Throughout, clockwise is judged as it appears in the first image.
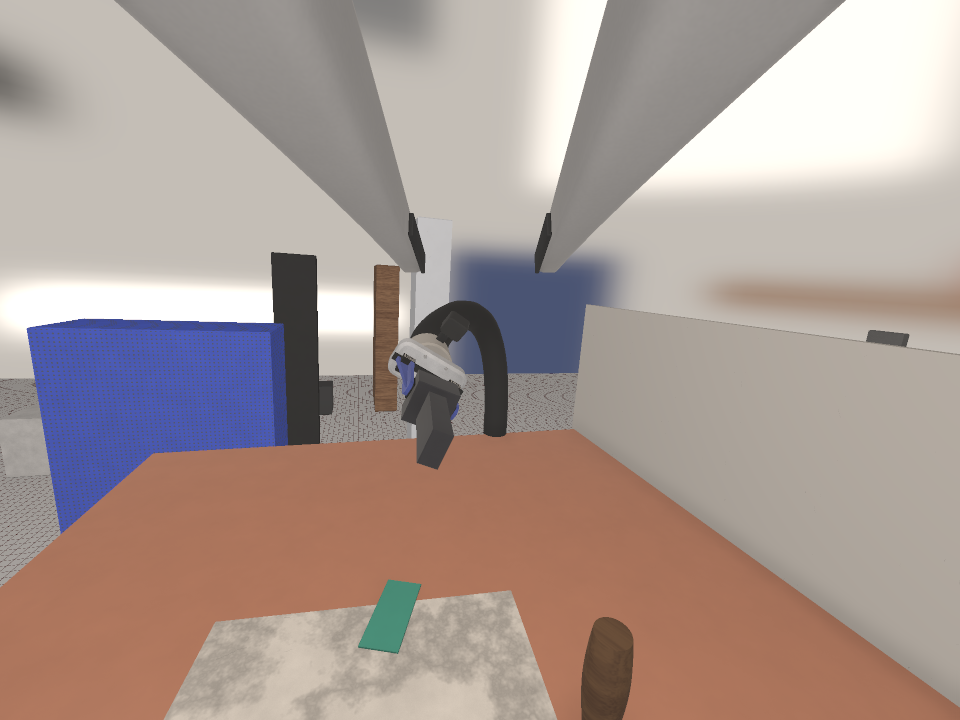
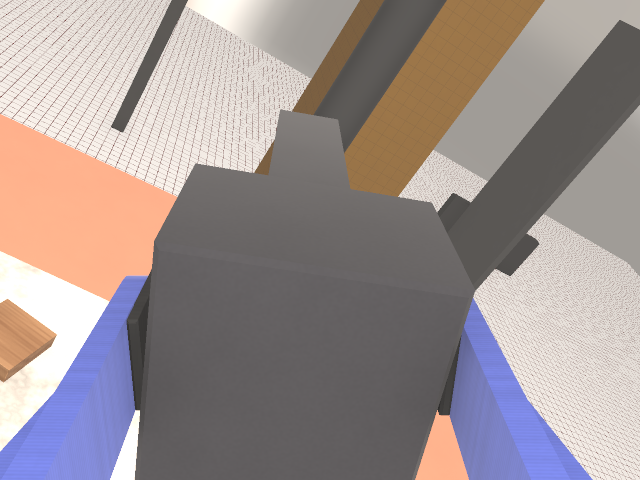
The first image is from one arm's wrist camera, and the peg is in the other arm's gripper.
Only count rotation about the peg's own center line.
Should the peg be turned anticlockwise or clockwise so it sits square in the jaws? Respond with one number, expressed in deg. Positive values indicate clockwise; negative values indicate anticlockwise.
+8
